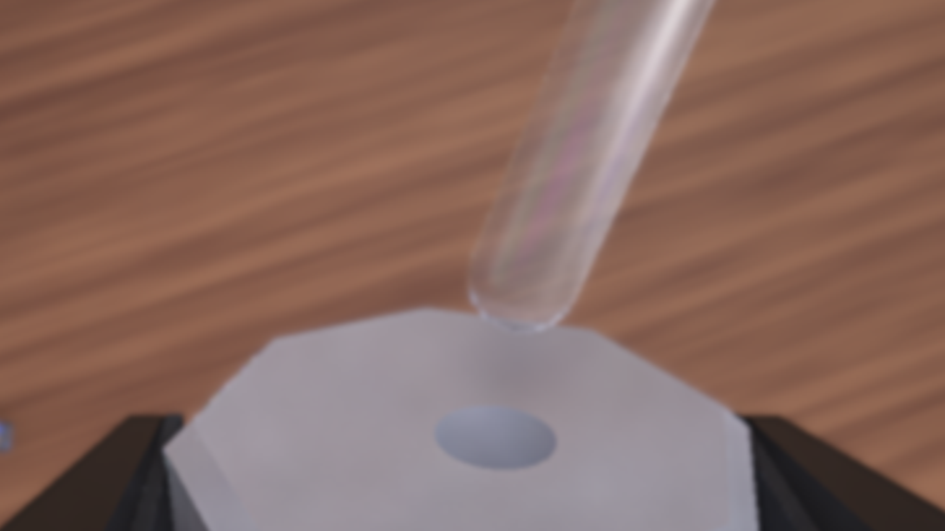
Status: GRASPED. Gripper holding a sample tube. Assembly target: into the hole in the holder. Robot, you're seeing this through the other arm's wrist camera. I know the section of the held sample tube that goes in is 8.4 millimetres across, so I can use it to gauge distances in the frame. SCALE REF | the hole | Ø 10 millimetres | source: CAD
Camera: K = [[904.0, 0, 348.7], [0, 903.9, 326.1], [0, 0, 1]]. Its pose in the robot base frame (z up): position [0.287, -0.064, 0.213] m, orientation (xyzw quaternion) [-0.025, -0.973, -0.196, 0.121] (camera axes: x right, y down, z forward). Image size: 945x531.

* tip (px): (502,324)
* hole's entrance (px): (495,435)
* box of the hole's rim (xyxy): [434, 405, 556, 469]
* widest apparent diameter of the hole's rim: 123 px
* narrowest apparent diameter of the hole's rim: 63 px
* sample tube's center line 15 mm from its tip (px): (583,137)
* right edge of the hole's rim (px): (557,441)
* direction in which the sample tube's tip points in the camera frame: [-0.32, 0.88, 0.35]
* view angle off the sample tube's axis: 73°
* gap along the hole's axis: 10.7 mm
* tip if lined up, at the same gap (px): (503,317)
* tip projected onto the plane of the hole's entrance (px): (493,444)
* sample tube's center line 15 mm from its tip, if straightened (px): (516,127)
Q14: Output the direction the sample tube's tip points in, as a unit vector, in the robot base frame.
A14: [0.32, 0.95, -0.06]
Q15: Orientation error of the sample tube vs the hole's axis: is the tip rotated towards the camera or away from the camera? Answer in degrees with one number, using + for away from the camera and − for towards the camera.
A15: -7
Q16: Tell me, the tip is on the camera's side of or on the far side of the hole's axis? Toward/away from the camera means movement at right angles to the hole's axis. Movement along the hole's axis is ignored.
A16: camera's side
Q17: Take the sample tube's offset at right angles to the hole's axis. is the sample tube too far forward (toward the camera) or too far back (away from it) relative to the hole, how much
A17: too far forward, 1.4 mm
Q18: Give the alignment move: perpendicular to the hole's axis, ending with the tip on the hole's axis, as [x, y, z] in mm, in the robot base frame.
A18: [-0.7, 0.0, -1.3]
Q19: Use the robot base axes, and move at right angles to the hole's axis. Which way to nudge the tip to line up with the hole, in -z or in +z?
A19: -z
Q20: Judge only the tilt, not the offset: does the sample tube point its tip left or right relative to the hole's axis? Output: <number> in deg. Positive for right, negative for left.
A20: -18
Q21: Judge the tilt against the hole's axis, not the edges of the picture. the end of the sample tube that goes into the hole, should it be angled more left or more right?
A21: right
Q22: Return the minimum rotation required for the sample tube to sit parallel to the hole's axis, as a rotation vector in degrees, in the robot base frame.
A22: [2, 1, 19]
